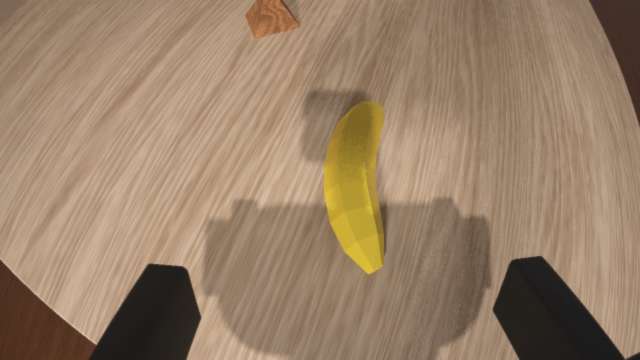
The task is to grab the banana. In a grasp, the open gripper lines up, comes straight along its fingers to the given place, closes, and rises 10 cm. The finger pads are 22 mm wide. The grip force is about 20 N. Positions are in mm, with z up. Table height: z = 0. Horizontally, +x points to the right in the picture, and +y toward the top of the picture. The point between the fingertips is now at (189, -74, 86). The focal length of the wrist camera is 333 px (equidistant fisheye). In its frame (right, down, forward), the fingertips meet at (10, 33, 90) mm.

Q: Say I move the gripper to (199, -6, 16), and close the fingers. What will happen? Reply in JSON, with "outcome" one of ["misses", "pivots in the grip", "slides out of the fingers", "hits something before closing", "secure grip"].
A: {"outcome": "secure grip"}
